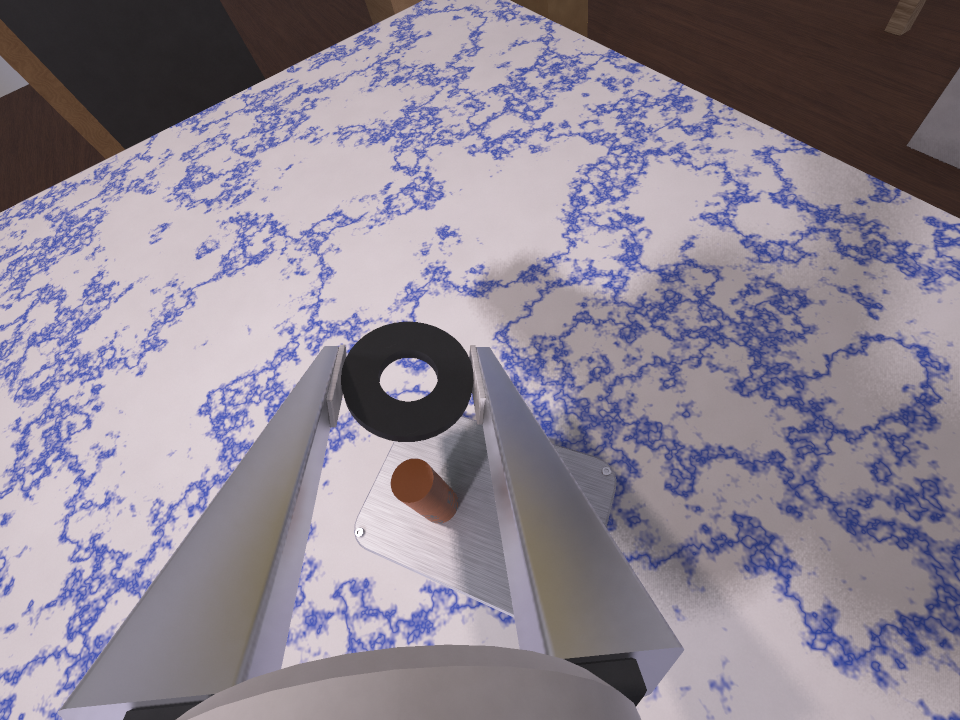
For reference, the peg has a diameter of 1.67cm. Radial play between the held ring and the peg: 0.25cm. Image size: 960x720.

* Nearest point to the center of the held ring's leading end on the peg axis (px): (396, 466)
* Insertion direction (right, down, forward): [0.19, 0.50, 0.84]
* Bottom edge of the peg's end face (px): (410, 502)
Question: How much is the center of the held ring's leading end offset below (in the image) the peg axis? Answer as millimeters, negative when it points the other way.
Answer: -32
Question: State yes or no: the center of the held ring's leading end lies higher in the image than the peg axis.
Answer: Yes
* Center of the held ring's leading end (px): (408, 382)
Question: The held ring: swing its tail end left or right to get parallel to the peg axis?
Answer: Left
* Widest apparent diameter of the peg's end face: 46 px
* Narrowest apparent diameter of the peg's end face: 40 px
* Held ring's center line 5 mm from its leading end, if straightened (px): (404, 375)
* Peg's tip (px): (411, 480)
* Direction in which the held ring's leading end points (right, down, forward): [-0.12, 0.52, 0.85]
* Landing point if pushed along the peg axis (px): (422, 401)
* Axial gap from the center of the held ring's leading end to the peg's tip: 17 mm
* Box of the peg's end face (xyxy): [390, 458, 433, 502]
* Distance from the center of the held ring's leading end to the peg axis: 32 mm
